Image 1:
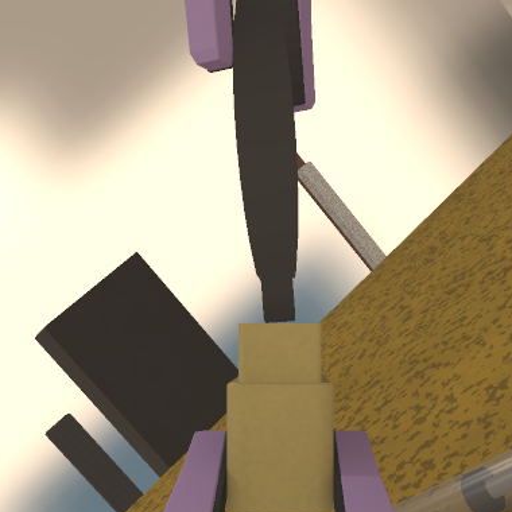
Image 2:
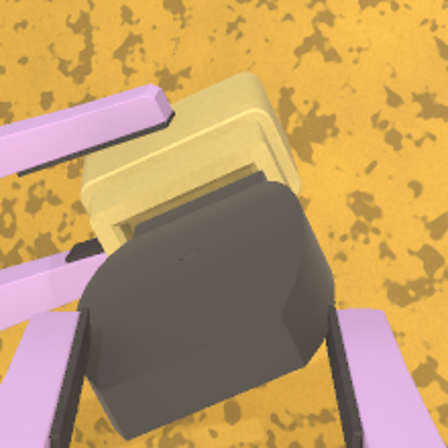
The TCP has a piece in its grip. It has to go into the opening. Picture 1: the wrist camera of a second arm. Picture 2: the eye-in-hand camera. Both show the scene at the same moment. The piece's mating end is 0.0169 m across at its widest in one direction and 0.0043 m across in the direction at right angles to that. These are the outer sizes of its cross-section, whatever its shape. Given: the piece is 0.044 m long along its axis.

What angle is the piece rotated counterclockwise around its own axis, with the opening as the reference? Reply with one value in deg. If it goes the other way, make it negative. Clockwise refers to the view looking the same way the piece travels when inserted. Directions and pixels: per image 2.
0
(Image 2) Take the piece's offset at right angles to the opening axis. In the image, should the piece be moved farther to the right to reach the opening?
No
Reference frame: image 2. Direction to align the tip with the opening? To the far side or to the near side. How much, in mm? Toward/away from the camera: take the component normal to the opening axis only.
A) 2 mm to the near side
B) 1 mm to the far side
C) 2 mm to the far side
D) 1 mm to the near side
B
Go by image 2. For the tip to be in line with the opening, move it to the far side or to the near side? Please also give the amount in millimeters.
Far side, 1 mm
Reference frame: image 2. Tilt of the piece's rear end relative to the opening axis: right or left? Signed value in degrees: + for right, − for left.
-3
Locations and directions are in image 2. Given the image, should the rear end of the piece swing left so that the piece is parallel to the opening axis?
No
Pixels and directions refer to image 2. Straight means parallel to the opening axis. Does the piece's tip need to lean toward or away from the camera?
It needs to lean toward the camera.
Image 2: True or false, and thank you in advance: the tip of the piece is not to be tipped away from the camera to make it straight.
True
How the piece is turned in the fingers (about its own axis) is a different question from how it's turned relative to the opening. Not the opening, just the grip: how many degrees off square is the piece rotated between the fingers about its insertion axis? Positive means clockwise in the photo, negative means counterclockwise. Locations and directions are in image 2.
-24°
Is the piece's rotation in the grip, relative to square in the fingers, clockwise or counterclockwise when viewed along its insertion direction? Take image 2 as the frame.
Counterclockwise
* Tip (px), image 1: [280, 321]
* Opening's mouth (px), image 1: [280, 325]
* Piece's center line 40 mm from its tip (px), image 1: [260, 46]
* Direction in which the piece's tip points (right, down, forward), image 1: [0.07, 1.00, 0.00]
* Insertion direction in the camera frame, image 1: [0.00, 1.00, -0.02]
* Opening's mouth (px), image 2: [193, 216]
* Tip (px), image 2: [206, 211]
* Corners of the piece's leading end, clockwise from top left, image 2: [138, 223], [259, 170], [273, 199], [153, 251]
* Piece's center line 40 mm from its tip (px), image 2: [203, 361]
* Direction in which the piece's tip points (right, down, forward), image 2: [-0.01, -0.28, 0.96]
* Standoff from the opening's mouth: 0 mm
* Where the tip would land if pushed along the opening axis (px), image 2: [206, 210]
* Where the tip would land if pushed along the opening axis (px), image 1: [280, 325]
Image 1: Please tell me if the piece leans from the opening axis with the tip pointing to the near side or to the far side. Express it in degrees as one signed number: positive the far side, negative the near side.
+1
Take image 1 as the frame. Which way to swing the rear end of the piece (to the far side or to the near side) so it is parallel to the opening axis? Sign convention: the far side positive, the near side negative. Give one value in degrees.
+1
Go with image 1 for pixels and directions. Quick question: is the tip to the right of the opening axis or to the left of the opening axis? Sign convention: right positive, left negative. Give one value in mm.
0
